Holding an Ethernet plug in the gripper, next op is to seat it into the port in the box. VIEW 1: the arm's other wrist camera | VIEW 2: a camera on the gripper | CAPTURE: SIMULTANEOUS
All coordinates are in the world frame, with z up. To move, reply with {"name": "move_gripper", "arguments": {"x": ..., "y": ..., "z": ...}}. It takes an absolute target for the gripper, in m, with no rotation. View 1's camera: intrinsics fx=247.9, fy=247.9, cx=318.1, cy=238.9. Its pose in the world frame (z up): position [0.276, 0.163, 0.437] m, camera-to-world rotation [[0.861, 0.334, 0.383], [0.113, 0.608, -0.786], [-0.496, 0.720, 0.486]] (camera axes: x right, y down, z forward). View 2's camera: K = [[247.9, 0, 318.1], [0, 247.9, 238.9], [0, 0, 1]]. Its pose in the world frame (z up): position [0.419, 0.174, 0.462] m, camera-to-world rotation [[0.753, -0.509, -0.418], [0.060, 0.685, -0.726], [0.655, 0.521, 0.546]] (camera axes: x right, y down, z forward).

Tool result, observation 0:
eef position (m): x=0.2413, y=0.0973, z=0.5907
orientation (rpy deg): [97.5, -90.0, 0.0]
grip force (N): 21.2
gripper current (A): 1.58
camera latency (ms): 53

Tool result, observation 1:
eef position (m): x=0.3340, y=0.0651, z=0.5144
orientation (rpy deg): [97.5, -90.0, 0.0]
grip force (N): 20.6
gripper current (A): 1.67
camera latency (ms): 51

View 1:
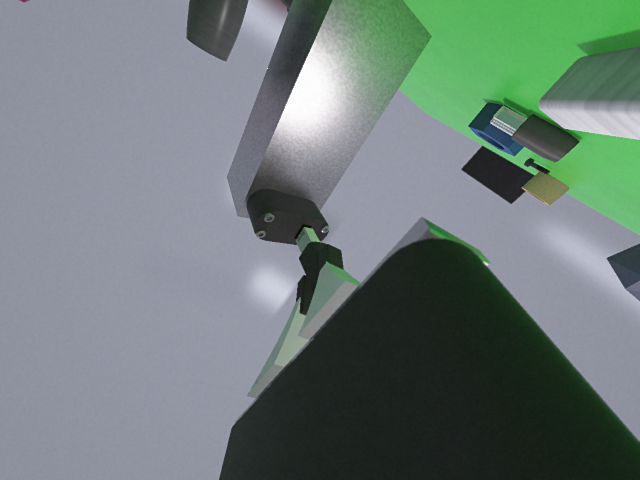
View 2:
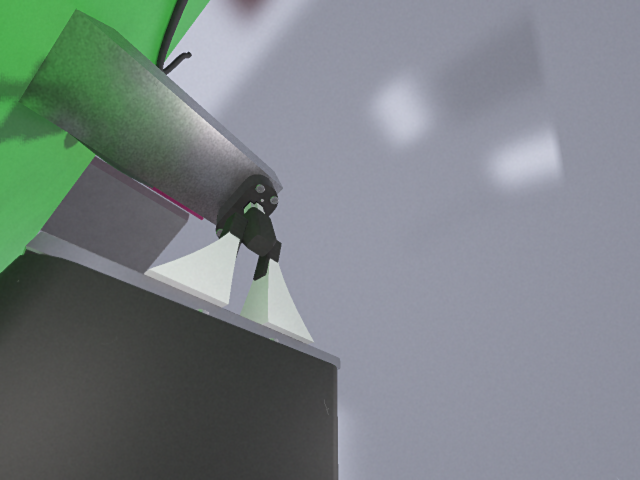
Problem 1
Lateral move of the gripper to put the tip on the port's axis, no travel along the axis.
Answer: {"name": "move_gripper", "arguments": {"x": 0.3339, "y": 0.0651, "z": 0.5143}}
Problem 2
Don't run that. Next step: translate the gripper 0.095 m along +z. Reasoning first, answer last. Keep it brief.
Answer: Now at x=0.3340, y=0.0651, z=0.5144
Move by x=0.0000, y=0.0000, z=0.0950
x: 0.3340 + 0.0000 = 0.3340
y: 0.0651 + 0.0000 = 0.0651
z: 0.5144 + 0.0950 = 0.6094
=> {"name": "move_gripper", "arguments": {"x": 0.3340, "y": 0.0651, "z": 0.6094}}
